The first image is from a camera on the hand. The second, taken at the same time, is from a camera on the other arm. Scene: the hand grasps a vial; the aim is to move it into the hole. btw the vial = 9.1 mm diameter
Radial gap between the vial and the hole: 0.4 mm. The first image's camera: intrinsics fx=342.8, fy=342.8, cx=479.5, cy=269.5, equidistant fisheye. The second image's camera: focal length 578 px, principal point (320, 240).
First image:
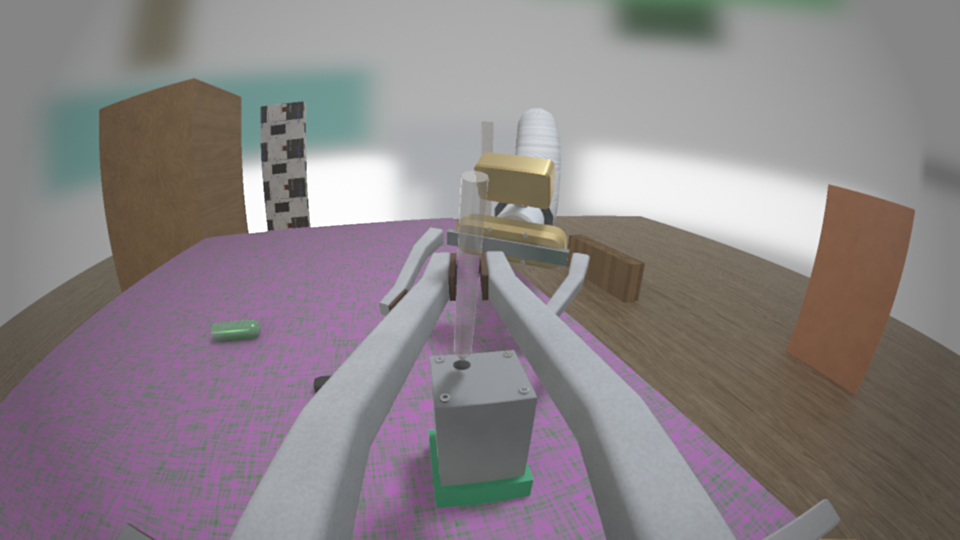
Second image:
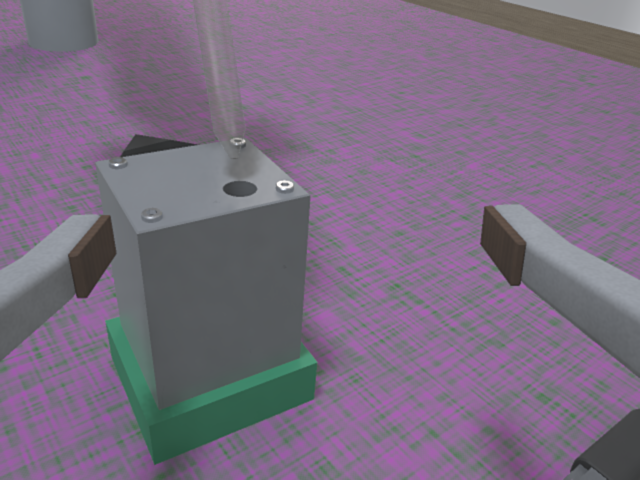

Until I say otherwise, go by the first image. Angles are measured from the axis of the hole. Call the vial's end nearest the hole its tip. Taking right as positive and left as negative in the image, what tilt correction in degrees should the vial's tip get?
2.2°
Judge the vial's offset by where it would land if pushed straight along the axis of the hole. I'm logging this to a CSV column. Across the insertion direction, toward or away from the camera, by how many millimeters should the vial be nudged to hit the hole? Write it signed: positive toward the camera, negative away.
-4.9
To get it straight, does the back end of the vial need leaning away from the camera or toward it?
Away from the camera
